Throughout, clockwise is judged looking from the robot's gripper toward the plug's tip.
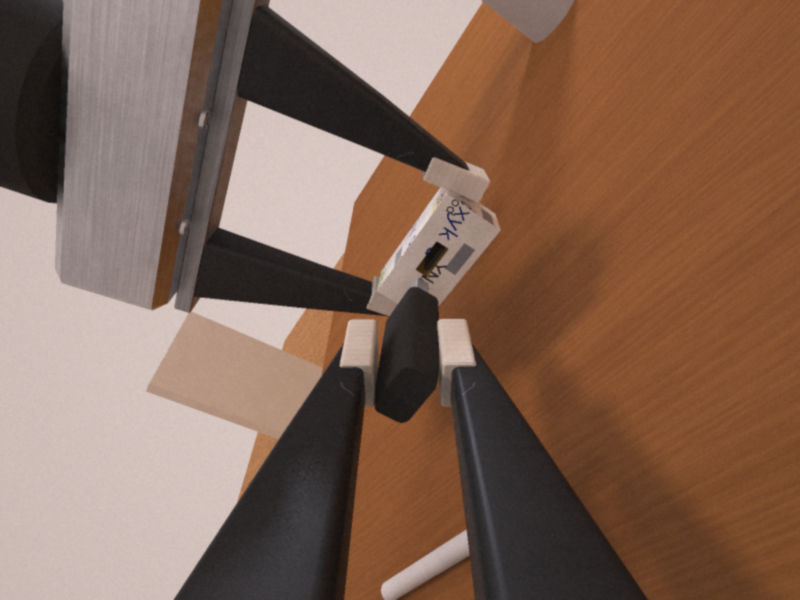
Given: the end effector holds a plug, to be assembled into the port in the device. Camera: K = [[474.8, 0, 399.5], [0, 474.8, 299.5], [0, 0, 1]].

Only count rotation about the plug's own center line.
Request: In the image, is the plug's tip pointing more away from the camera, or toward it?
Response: Away

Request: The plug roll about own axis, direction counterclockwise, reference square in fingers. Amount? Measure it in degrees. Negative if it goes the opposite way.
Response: -32
